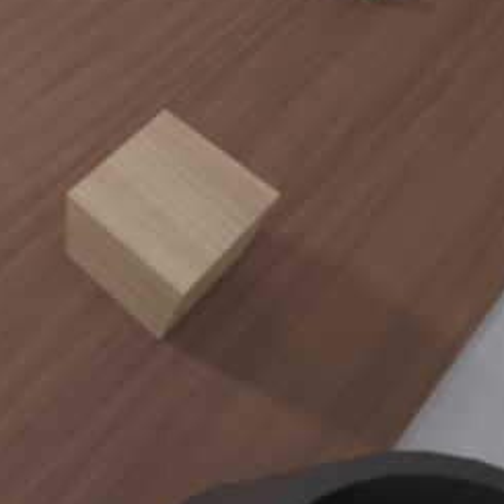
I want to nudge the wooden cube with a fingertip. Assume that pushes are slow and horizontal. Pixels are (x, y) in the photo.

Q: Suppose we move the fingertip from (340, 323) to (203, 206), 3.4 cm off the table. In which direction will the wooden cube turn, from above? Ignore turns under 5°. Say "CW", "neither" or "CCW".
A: CCW
